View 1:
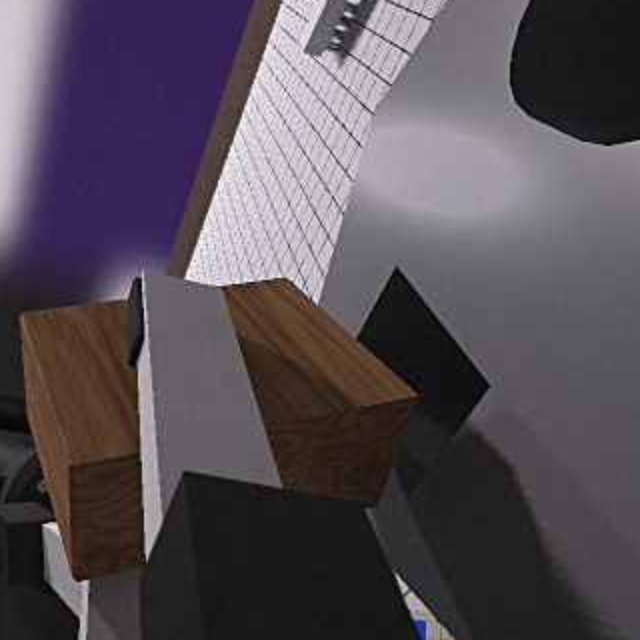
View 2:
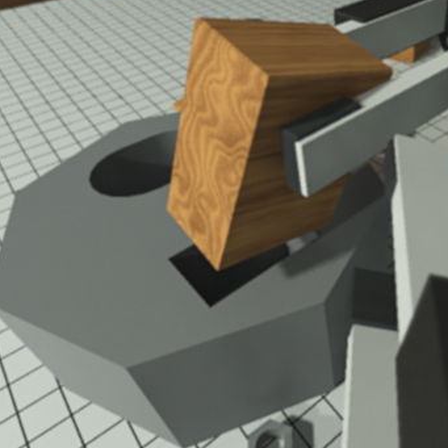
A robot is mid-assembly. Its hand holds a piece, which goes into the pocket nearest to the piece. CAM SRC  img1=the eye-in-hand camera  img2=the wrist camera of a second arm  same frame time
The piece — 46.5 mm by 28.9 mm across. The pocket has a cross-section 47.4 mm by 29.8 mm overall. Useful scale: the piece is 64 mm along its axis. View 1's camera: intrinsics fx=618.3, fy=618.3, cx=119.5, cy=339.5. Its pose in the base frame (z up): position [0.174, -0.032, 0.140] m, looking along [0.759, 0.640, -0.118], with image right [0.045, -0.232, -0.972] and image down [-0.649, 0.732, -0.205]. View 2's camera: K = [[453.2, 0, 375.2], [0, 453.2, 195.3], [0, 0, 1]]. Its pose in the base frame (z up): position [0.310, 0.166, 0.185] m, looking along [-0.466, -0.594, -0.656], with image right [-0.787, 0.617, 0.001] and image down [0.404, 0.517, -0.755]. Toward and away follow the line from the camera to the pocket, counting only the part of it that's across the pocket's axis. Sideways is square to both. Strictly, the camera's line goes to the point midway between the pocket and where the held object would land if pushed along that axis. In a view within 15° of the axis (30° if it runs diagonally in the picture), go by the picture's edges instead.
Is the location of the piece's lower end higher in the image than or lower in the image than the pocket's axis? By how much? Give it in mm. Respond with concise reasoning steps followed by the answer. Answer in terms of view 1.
Leading end at (331, 382), pocket at (402, 371)
Gap along the axis ≈ 15.5 mm
Pushed straight in, it lands at (395, 396)
Its miss has a component of 25.1 px toward the bottom of the picture
Scale that way ≈ 4.48 px/mm
Offset = 25.1 / 4.48 = 5.6 mm
Final answer: lower, 5.6 mm
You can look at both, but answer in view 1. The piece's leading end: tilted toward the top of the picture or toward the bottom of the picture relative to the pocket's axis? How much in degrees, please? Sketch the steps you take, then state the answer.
Leading end at (331, 382)
50 mm back along its center line: (114, 423)
If it were straight, that would be at (111, 335)
The difference has a component of 81.6 px toward the bottom of the picture
At about 4.85 px/mm, that's 81.6 / 4.85 = 16.8 mm
Its tail end leans asin(16.8 / 50) = 20° that way, so its leading end points toward the top of the picture
Final answer: up, 20 degrees
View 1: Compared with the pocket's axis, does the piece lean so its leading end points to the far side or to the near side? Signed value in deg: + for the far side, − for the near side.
+9
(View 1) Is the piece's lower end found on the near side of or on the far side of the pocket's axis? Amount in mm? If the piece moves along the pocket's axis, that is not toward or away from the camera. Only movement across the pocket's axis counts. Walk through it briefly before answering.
View 1: leading end at (331, 382), pocket at (402, 371)
View 2: leading end at (253, 219), pocket at (246, 246)
Let g be the gap along the axis, d the offset away from view 1's camera, and s the offset downward in view 1
s ≈ 5.6 mm
In view 1 it looks 13.4 mm out along the axis: 0.85 g + 0.52 d - 0.01 s = 13.4
In view 2 it looks 8.4 mm out along the axis: 0.71 g - 0.57 d - 0.41 s = 8.4
Solving: g = 15.5 mm, d = 0.5 mm
Final answer: far side, 0.5 mm
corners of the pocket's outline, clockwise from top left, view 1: (396, 265), (490, 386), (408, 497), (343, 362)
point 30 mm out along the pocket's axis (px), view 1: (275, 344)
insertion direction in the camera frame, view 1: [0.97, 0.21, 0.12]
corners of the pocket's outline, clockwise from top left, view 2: (167, 258), (275, 197), (322, 233), (210, 308)
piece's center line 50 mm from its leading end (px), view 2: (290, 92)
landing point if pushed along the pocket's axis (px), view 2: (260, 249)
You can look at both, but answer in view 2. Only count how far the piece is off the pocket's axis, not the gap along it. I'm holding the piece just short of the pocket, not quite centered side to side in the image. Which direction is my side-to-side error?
Rightward.
